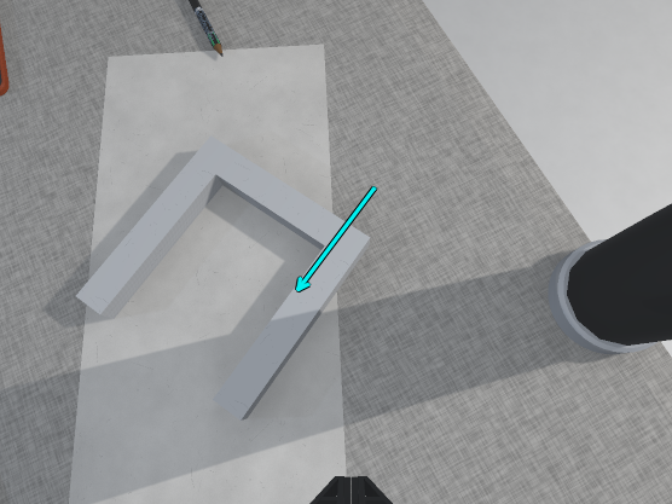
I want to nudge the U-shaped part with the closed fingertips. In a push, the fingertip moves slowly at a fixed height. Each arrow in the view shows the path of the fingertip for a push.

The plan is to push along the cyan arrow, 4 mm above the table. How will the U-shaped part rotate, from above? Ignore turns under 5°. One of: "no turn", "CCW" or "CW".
CW

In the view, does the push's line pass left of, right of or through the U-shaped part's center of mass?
Right of it

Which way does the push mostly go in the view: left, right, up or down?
down

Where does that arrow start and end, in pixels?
From [374, 188] to [298, 289]
